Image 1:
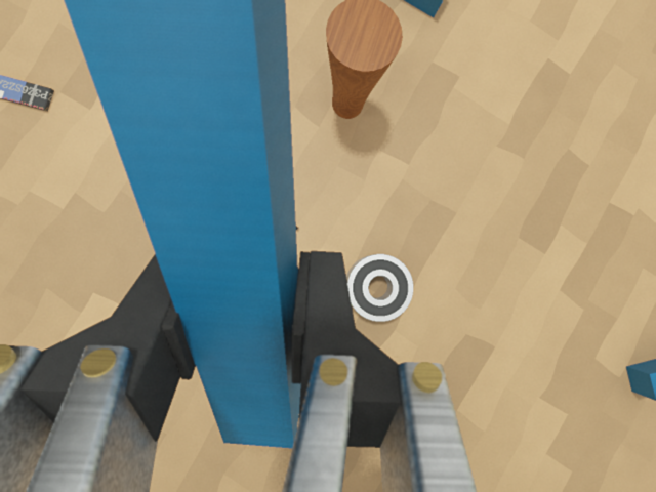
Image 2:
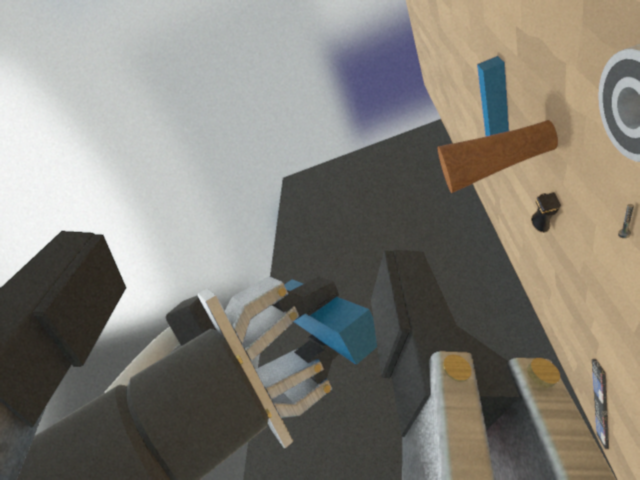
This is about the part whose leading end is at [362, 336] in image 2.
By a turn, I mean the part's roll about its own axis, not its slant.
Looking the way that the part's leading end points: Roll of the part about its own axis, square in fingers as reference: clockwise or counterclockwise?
clockwise
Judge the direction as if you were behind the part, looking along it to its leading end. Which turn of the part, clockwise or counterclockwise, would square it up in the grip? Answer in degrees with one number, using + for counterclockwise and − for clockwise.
4
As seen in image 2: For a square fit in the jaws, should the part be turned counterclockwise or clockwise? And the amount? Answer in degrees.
clockwise, 4°
